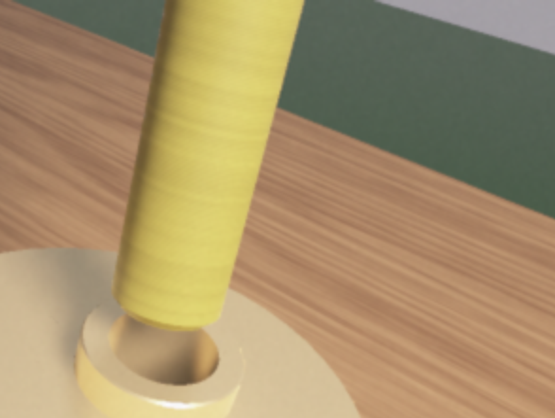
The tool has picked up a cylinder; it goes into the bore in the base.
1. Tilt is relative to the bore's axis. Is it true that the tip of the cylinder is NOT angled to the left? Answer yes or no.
yes
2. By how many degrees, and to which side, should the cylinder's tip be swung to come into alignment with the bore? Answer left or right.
4 degrees, left
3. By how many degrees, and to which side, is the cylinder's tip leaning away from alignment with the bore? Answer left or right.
4 degrees, right
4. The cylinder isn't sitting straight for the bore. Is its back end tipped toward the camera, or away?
Away
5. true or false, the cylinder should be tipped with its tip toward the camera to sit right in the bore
false
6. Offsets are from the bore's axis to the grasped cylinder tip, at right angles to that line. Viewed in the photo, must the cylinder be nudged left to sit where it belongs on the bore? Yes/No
No
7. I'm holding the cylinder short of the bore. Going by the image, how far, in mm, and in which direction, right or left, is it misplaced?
2 mm, left
